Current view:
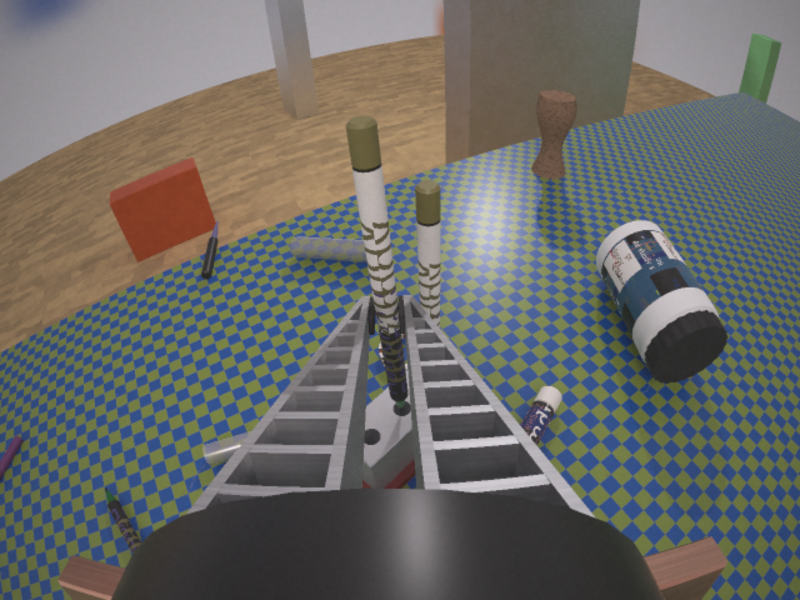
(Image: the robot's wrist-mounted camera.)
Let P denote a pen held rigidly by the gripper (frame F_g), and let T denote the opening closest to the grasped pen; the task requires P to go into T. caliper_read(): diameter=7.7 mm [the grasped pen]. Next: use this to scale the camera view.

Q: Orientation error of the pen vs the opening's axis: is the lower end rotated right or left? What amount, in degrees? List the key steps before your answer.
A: Lower end at [401, 409]
50 mm back along its center line: [390, 336]
If it were straight, that would be at [393, 337]
The difference has a component of 2.9 px left
At about 2.82 px/mm, that's 2.9 / 2.82 = 1.0 mm
Its rear end leans asin(1.0 / 50) = 1° that way, so its lower end points right
So: right, 1 degree
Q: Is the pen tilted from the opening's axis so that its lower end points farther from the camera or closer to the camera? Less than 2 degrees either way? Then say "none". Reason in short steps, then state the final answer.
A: Lower end at [401, 409]
50 mm back along its center line: [390, 336]
If it were straight, that would be at [393, 337]
The difference has a component of 1.1 px farther from the camera
At about 2.14 px/mm, that's 1.1 / 2.14 = 0.5 mm
Its rear end leans asin(0.5 / 50) = 1° that way, so its lower end points closer to the camera
So: none
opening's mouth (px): [402, 408]
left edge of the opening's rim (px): [393, 409]
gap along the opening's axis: 1.4 mm
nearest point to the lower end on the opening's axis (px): [402, 406]
